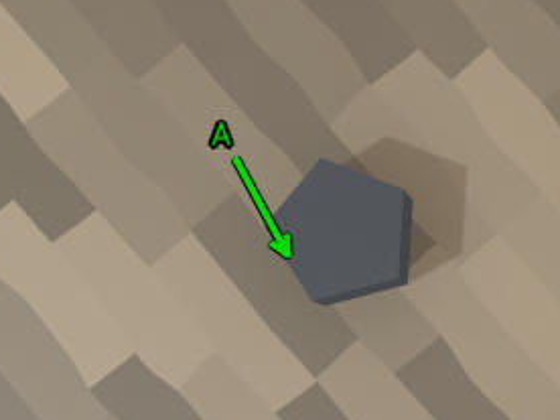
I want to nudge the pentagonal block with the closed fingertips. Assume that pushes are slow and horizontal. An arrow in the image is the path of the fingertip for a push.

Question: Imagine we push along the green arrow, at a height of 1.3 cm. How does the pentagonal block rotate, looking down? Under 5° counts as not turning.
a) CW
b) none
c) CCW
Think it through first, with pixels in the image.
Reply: The push goes from (236, 159) to (287, 254).
In the image, it goes mostly down.
The center of mass is at (345, 234).
The push's line passes left of the center of mass.
Pushing down, left of the center of mass, turns it counterclockwise.
Answer: c
